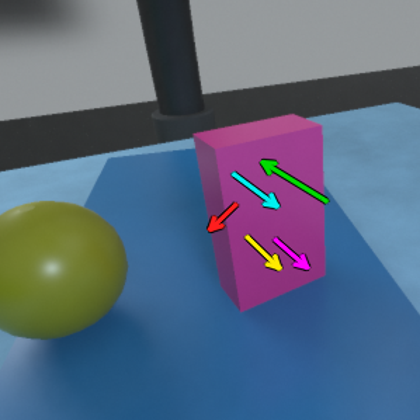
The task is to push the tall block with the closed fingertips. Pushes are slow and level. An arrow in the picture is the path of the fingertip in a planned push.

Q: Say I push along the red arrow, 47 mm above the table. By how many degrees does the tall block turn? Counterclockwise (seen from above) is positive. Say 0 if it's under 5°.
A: 24
